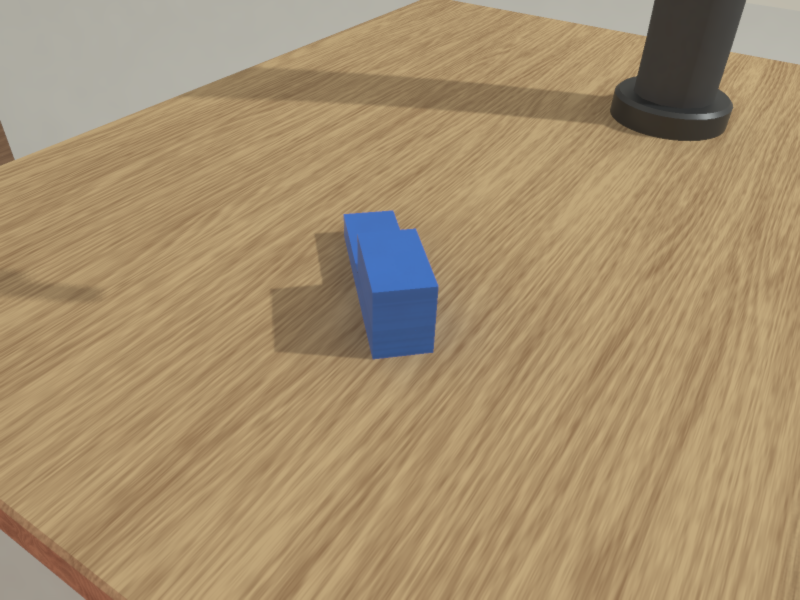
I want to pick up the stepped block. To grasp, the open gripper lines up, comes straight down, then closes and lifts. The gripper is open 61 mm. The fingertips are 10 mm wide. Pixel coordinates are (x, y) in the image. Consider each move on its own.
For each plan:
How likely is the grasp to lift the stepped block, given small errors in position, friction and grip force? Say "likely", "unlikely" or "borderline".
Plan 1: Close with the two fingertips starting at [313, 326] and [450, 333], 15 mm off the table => borderline
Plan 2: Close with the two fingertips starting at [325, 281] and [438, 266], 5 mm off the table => likely
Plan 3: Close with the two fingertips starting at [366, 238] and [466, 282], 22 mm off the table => unlikely
